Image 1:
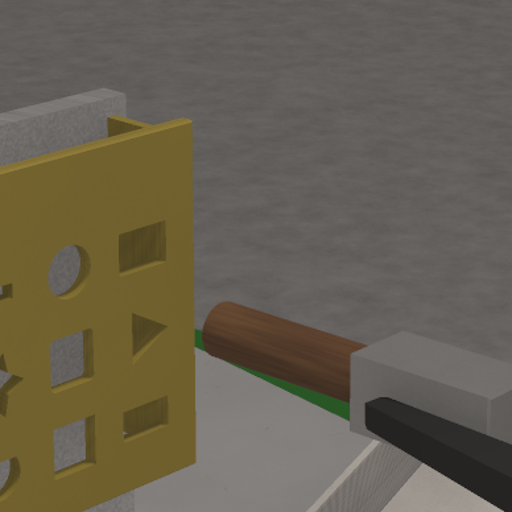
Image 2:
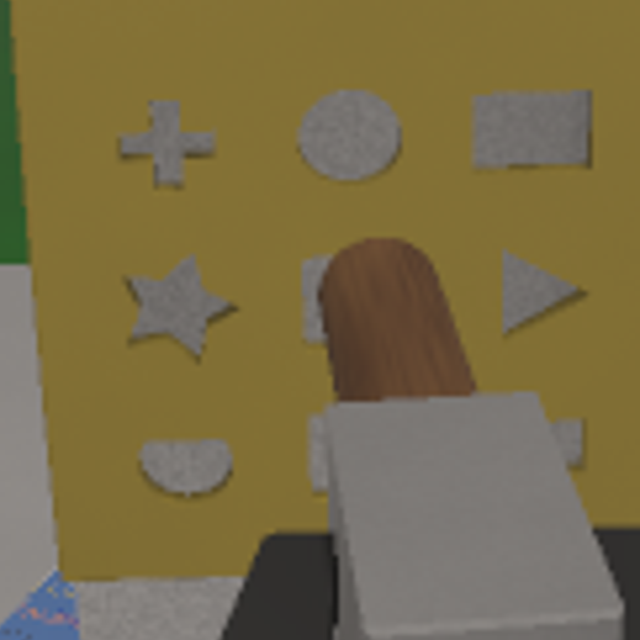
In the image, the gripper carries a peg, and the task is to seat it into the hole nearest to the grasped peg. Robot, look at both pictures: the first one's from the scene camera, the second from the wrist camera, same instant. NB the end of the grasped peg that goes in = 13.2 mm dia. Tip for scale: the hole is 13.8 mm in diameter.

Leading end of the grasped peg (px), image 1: (221, 329)
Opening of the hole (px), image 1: (69, 272)
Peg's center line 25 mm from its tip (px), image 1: (304, 356)
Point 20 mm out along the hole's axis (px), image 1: (124, 291)
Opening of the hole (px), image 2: (350, 139)
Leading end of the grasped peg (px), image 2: (379, 294)
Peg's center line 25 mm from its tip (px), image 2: (405, 391)
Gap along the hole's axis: 52 mm
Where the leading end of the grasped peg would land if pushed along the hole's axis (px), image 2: (356, 146)
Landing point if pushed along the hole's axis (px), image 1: (72, 275)
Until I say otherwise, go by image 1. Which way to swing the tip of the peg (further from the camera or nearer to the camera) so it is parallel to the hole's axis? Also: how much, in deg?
2° further
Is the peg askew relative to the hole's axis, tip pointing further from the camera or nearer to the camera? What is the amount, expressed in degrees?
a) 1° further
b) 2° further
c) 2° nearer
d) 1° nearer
c
